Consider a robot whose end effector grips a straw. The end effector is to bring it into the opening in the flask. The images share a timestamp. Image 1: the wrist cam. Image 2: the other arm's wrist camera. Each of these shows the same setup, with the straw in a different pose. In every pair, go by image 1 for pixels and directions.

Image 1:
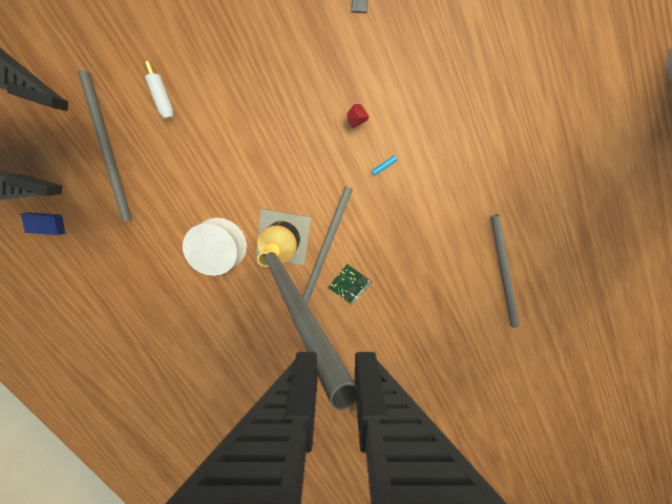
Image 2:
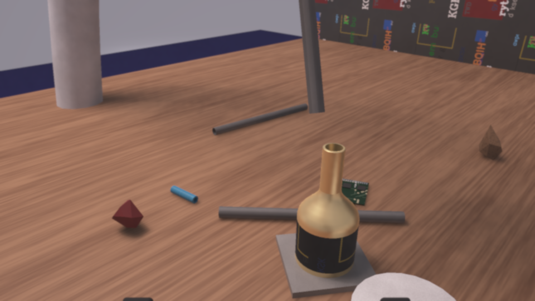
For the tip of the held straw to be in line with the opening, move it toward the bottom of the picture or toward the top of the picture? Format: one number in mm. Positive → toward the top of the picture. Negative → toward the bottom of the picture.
-8.2
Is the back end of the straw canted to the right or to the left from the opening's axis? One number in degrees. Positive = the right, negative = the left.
21
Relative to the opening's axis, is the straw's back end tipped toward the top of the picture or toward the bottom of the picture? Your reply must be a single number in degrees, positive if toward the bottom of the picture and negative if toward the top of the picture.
0
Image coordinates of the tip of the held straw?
[271, 257]
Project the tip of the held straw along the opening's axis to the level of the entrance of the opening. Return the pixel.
[276, 251]
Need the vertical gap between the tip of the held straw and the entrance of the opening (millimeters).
20.6 mm

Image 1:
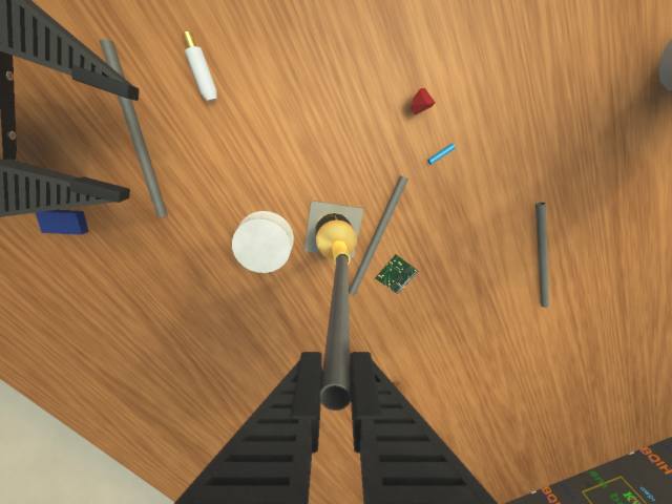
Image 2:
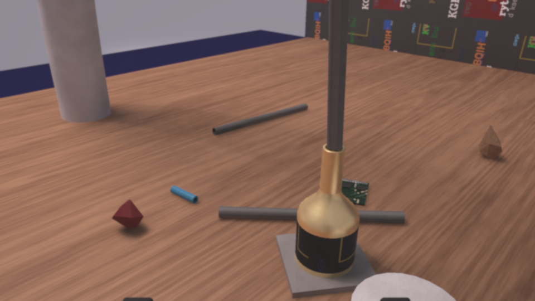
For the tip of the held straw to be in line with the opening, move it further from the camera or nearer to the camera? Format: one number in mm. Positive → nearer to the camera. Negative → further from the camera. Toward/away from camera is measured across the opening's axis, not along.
-0.1
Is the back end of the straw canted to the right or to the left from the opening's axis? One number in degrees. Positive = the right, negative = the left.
-5
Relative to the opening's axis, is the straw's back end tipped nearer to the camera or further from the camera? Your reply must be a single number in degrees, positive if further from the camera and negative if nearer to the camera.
-9
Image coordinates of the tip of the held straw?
[342, 260]
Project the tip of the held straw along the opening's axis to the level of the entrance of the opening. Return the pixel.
[341, 259]
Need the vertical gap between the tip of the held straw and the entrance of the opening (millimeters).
1.7 mm

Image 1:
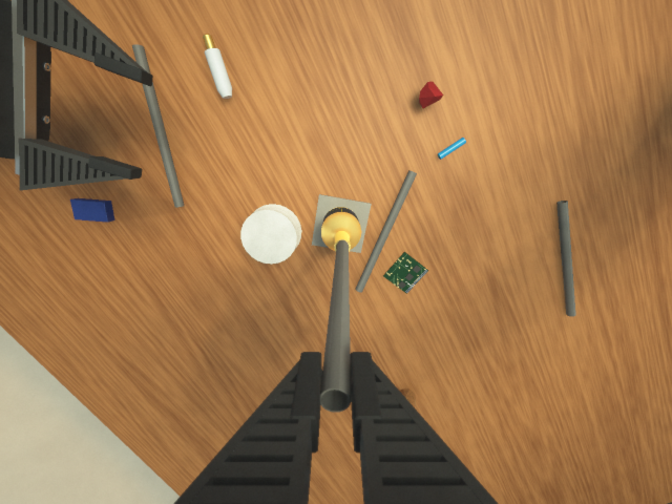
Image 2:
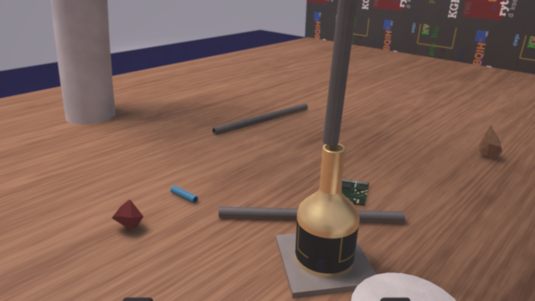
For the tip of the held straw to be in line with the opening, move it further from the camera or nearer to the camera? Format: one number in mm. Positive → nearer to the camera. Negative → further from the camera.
-2.9
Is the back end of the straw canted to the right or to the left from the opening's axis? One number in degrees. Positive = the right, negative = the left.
-2
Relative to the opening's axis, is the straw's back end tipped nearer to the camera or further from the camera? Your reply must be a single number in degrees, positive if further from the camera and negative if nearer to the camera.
1
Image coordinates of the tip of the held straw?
[342, 245]
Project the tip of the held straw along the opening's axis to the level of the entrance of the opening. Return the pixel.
[342, 244]
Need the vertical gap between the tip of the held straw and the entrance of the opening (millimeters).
4.2 mm

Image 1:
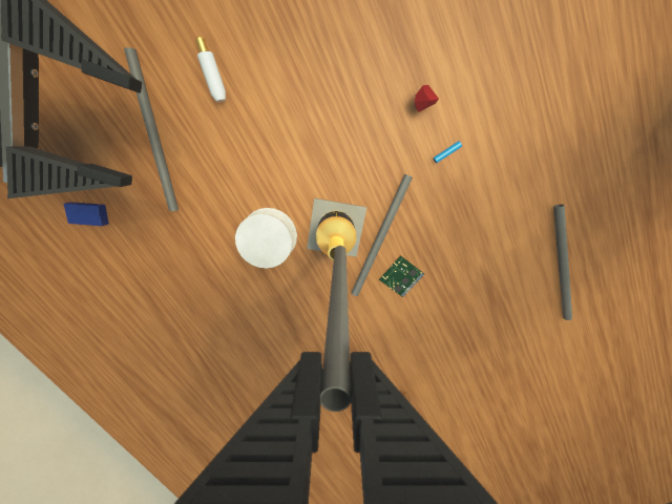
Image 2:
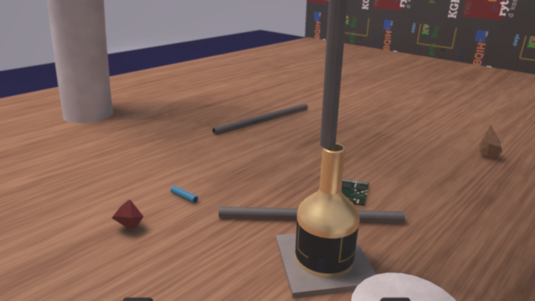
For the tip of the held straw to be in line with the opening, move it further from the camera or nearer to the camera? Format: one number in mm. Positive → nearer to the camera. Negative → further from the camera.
-2.7
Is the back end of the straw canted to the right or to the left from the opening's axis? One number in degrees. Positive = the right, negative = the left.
-1
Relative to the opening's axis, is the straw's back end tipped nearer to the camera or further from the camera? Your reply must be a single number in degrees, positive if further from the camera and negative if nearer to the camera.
-1
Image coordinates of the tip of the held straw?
[340, 250]
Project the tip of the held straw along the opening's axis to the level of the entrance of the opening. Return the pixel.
[340, 250]
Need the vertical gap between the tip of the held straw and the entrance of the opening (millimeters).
0.8 mm
